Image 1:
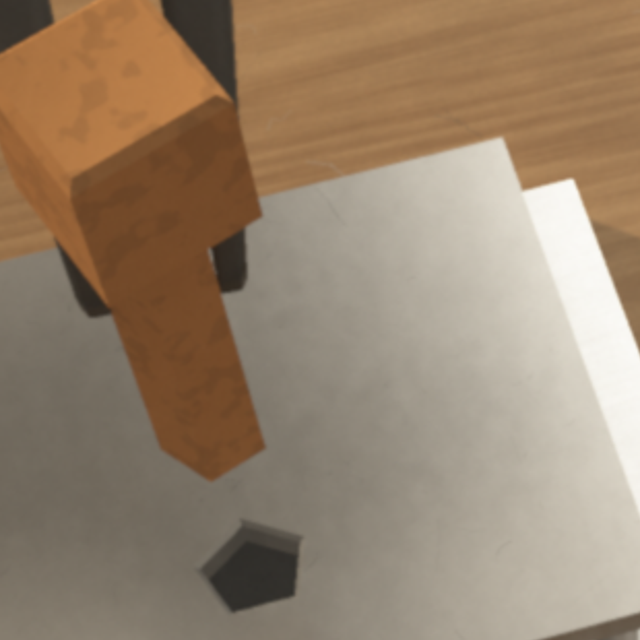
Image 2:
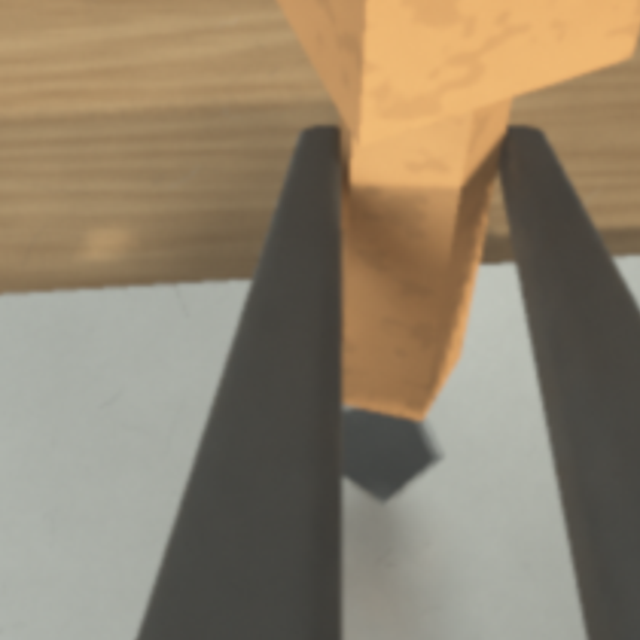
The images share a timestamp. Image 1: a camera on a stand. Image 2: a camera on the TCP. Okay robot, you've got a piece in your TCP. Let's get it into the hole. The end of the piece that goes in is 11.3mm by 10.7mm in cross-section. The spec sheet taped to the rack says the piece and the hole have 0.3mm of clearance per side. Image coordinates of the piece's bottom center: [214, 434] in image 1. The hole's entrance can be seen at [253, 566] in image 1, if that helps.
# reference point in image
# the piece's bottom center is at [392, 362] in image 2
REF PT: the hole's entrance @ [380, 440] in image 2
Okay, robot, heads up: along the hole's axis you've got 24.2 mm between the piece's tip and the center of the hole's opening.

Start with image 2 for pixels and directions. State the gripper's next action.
Tilt the piece's top 5° toward the viewer, pivoting on its bottom. Twist it 19° clockwise, as seen from its top. Shift the piece 2 mm away from the viewer. Then push it straight in.
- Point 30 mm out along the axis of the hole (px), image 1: [209, 415]
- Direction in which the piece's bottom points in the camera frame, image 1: [0.00, 0.41, 0.91]
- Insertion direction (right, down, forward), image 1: [0.01, 0.49, 0.87]
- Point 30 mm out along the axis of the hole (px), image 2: [393, 315]
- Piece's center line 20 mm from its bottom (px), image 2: [407, 229]
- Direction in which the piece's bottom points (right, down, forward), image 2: [-0.02, 0.64, 0.76]
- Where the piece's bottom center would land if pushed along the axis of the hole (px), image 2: [382, 456]
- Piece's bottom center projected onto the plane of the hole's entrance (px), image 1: [249, 554]
